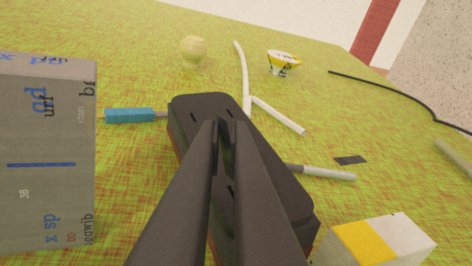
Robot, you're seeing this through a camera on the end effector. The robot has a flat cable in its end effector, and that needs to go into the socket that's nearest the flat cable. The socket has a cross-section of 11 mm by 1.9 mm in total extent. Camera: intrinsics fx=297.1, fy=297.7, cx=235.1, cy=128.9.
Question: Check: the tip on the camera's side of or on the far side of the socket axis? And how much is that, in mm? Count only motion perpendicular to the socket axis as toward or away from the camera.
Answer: 0.3 mm to the camera's side
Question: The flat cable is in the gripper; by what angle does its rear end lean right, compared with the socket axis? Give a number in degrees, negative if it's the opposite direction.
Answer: -13
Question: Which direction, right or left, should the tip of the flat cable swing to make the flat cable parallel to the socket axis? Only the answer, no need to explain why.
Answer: left
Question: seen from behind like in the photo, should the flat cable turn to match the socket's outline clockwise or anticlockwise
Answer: clockwise
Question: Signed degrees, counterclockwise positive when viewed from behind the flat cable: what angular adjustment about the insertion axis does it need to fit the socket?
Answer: -9
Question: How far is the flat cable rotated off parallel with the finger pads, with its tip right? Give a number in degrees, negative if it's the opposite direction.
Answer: +9
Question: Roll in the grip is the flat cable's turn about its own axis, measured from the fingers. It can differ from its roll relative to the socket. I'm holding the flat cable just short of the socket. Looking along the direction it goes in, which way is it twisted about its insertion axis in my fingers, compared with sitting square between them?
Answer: Counterclockwise
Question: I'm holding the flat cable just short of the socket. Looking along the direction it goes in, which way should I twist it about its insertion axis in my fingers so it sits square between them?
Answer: Clockwise
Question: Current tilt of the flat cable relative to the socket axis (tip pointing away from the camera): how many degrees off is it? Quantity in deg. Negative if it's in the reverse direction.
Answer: +2
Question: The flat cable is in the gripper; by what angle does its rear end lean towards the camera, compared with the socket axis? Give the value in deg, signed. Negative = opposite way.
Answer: +2
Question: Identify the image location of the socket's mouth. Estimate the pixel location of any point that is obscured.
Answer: (232, 193)
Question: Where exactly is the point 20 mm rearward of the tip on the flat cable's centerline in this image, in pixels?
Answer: (225, 143)
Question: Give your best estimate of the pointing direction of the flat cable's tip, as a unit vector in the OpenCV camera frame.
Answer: [0.12, 0.82, 0.56]
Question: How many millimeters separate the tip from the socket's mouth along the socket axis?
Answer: 9.4 mm
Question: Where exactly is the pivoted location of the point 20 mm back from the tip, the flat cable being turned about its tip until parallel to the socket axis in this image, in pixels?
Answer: (236, 143)
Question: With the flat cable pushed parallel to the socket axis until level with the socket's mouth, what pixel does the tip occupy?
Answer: (229, 193)
